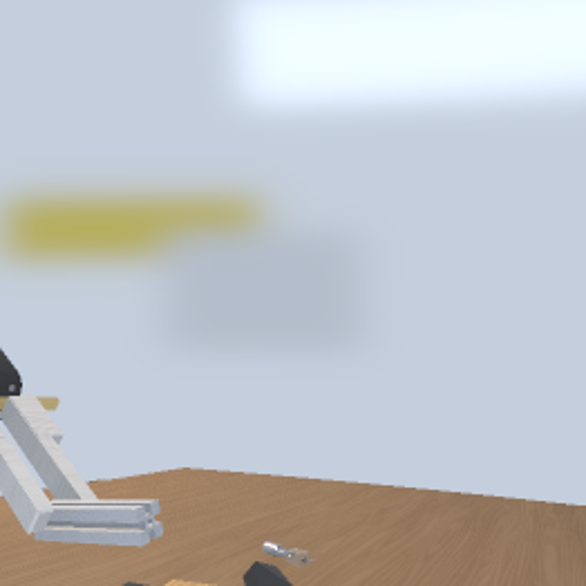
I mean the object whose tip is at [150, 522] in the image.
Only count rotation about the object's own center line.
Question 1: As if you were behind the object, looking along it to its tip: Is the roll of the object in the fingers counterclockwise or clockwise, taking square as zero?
Clockwise
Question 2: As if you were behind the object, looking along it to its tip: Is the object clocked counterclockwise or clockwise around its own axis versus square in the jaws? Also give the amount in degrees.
9.2 degrees clockwise
